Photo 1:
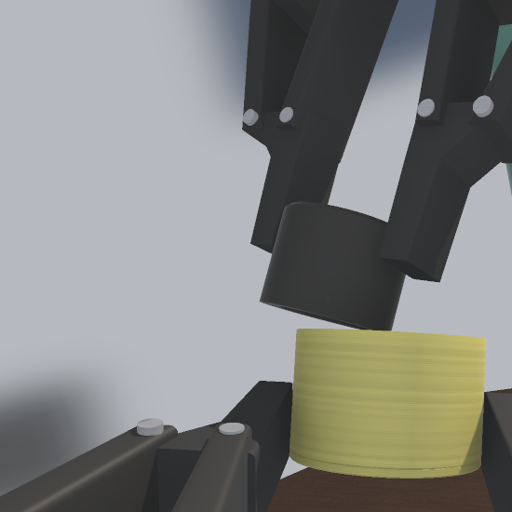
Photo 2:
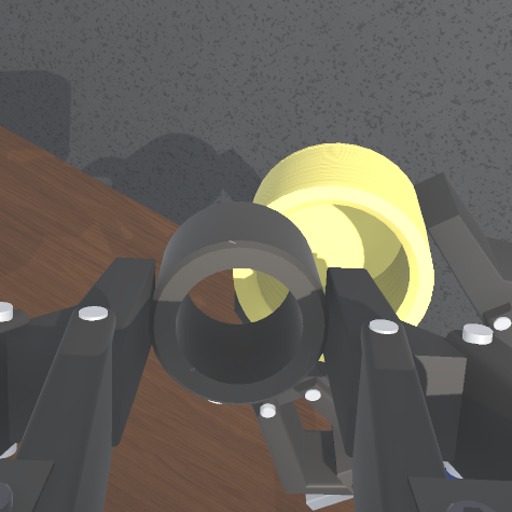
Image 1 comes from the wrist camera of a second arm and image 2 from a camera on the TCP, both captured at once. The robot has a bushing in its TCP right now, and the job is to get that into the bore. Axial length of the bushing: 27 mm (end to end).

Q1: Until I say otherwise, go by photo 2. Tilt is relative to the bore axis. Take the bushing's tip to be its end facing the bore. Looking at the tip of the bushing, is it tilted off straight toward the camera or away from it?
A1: Away
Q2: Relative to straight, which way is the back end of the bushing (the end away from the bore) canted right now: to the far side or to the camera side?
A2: Camera side
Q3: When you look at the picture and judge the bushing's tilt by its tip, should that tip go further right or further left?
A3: The tip should go further right.
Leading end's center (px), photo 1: (325, 318)
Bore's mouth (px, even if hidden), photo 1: (391, 334)
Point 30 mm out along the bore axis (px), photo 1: (397, 215)
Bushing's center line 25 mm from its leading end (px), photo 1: (348, 229)
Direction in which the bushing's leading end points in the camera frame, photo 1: [-0.25, 0.97, -0.05]
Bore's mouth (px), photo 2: (331, 278)
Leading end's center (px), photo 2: (238, 275)
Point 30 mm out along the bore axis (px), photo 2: (325, 352)
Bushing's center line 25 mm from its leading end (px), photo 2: (239, 323)
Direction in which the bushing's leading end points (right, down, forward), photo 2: [-0.03, -0.28, 0.96]
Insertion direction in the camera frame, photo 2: [0.14, -0.37, 0.92]
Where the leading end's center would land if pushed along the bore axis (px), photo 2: (240, 267)
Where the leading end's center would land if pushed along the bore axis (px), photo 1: (324, 332)
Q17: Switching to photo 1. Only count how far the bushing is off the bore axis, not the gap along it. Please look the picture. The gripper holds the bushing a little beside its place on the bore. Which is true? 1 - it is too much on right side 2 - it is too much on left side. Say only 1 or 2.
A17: 2
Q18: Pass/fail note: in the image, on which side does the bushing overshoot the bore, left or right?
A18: Left
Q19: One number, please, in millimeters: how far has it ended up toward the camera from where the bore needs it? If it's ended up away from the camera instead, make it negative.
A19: -13.0 mm
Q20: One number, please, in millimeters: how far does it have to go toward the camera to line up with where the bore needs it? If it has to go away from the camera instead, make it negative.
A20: +13.0 mm
